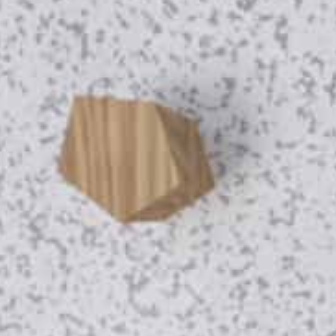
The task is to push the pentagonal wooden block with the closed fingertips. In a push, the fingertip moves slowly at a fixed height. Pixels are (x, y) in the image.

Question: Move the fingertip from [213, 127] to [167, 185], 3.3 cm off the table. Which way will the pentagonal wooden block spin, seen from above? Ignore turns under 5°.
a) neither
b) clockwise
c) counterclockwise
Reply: b
